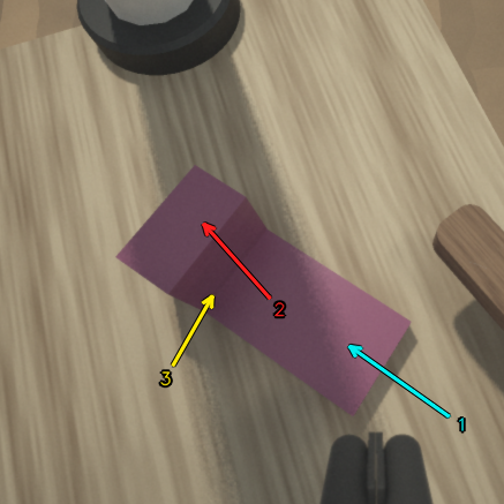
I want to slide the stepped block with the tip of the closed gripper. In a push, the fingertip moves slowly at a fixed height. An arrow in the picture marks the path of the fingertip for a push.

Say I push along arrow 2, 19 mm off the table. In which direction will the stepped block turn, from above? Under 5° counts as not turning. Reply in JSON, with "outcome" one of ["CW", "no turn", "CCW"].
{"outcome": "no turn"}
